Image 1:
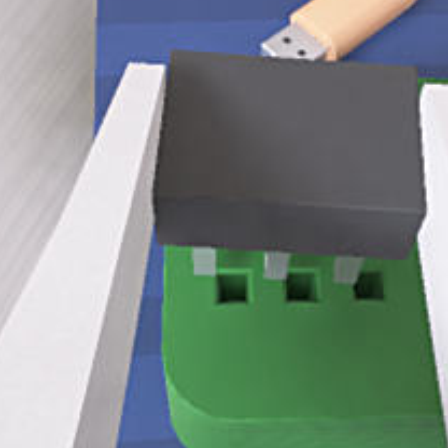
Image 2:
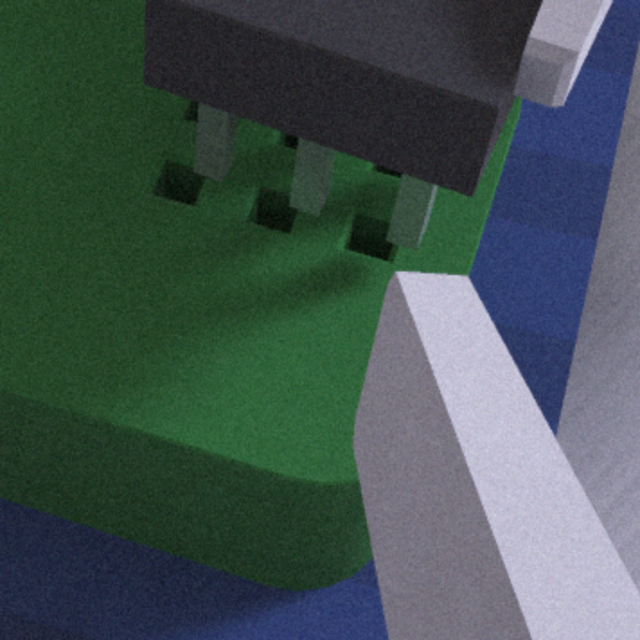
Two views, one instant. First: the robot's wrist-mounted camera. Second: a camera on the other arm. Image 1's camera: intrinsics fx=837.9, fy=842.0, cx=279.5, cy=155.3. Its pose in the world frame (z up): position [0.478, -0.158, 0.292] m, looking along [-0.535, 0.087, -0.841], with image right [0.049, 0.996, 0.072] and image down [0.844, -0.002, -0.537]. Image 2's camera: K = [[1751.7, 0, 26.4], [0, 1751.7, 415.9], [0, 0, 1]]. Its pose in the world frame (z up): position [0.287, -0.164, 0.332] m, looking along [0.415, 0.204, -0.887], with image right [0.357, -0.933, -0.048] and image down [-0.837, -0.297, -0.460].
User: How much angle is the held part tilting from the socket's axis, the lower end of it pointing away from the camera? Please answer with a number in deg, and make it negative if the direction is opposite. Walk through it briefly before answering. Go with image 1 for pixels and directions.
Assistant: Lower end at x=276, y=237
30 mm back along its center line: x=290, y=143
If it were straight, that would be at x=290, y=143
The difference has a component of 0.0 px farther from the camera
At about 5.74 px/mm, that's 0.0 / 5.74 = 0.0 mm
Its top leans asin(0.0 / 30) = 0° that way
So: 0
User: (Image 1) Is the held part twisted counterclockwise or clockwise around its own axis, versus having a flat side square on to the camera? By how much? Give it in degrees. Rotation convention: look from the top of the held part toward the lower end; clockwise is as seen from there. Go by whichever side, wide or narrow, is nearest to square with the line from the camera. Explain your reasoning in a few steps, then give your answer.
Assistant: Across its lower end, its midline runs from x=197, y=233 to x=354, y=242
Square to the camera, that would run from x=198, y=226 to x=353, y=249
So it's rolled about 6° counterclockwise
So: counterclockwise, 6°
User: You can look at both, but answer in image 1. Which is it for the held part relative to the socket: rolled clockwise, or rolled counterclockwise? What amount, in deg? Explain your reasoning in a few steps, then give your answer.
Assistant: Across its lower end, its midline runs from x=197, y=233 to x=354, y=242
Matched to the socket, that would run from x=197, y=238 to x=353, y=237
So it's rolled about 5° clockwise
So: clockwise, 5°
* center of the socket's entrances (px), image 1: x=299, y=254
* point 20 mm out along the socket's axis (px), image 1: x=310, y=199
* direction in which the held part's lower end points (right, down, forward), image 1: [-0.07, 0.54, 0.84]
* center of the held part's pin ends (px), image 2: x=327, y=160
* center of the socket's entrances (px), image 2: x=289, y=167
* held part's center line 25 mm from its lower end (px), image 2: x=352, y=21
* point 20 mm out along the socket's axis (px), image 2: x=305, y=62
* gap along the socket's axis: 4.7 mm
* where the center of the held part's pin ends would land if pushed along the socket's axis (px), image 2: x=323, y=183
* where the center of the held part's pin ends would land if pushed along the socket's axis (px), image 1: x=274, y=249
